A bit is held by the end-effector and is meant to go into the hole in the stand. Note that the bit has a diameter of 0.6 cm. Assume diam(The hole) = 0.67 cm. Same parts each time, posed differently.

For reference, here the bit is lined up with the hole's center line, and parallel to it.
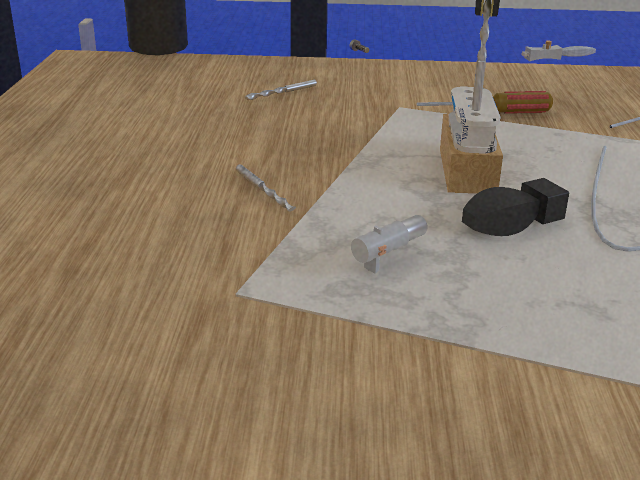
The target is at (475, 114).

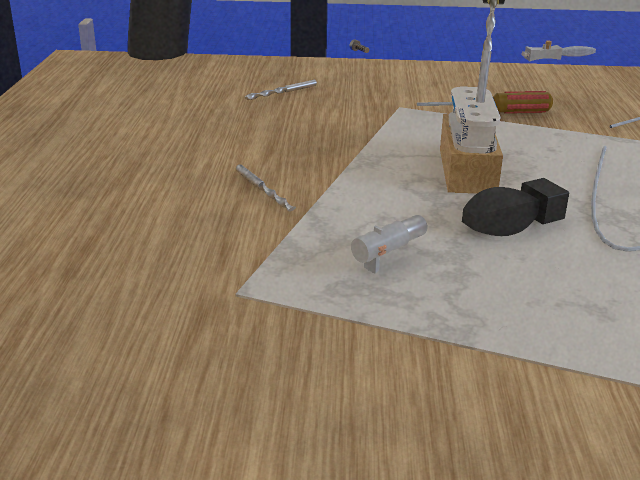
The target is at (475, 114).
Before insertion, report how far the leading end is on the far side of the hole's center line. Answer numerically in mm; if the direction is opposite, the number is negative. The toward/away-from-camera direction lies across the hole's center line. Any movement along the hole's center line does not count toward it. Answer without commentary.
-0.3
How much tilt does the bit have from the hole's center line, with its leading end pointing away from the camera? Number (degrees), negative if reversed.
-18
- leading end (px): (480, 102)
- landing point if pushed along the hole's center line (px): (478, 114)
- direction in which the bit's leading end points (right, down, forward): [-0.10, 0.98, 0.20]

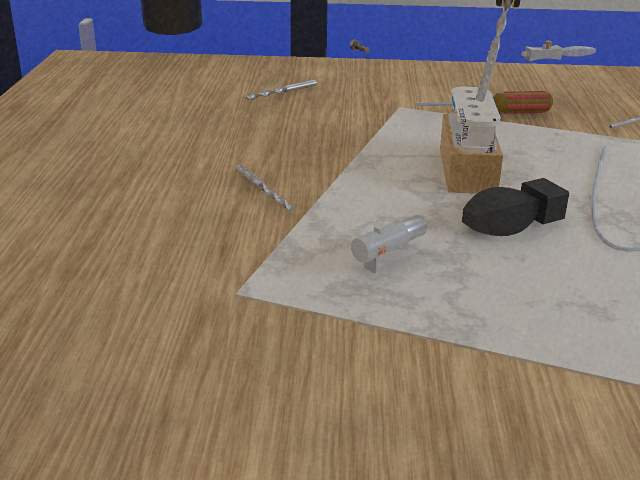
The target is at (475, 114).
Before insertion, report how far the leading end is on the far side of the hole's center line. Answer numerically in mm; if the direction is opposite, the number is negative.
+2.0
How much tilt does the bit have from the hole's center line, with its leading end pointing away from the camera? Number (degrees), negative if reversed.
-5
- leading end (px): (479, 100)
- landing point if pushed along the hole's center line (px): (478, 113)
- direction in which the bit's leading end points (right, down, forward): [-0.19, 0.89, 0.42]

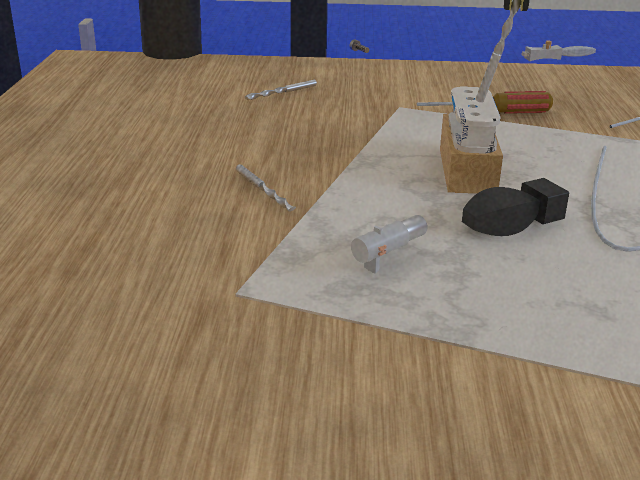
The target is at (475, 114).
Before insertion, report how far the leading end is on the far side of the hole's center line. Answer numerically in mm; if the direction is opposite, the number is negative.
-0.2
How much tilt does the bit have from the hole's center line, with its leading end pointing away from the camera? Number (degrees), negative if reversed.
0
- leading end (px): (479, 101)
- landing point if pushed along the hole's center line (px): (477, 114)
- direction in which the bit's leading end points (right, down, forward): [-0.25, 0.82, 0.51]

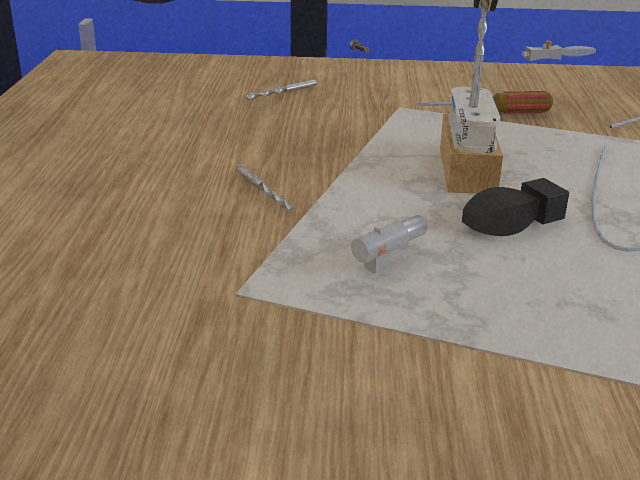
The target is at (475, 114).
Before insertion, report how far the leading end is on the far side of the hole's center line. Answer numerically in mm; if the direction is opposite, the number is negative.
+2.4
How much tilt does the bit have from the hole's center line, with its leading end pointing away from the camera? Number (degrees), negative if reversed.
-13
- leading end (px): (473, 106)
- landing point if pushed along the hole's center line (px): (472, 112)
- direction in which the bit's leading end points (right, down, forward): [-0.06, 0.96, 0.27]

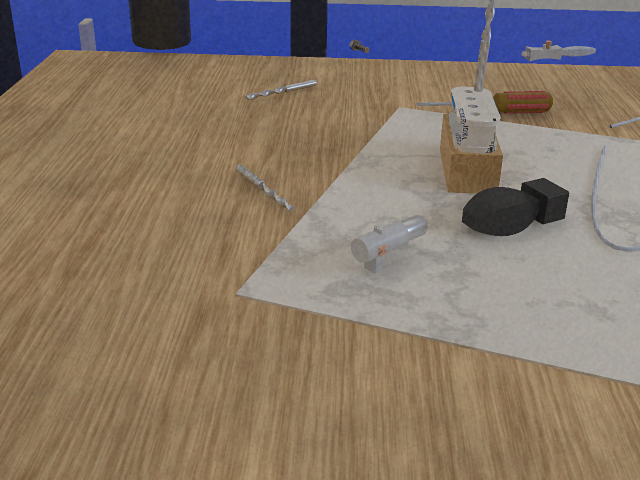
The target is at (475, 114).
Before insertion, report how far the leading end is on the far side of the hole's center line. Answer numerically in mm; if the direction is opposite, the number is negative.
+3.9
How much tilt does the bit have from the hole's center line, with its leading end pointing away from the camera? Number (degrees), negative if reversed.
-3
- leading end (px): (478, 91)
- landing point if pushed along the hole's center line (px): (475, 112)
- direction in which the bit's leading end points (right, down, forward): [-0.06, 0.90, 0.43]

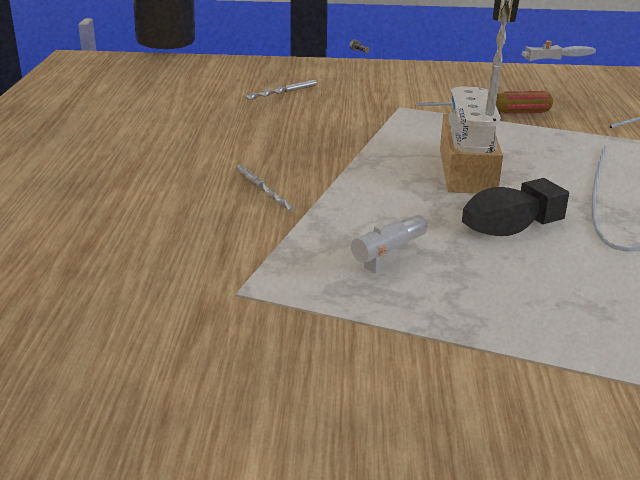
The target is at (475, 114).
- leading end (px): (489, 114)
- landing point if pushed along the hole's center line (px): (489, 114)
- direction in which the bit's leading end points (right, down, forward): [-0.04, 0.87, 0.48]

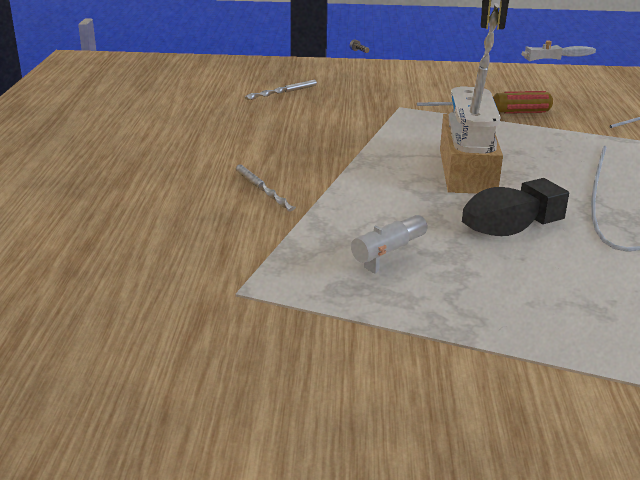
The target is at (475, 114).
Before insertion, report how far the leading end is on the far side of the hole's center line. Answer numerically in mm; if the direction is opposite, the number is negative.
-10.6
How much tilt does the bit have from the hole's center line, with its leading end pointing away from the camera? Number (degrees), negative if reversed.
+13
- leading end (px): (474, 112)
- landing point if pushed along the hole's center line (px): (473, 119)
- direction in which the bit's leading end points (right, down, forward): [-0.05, 0.74, 0.67]
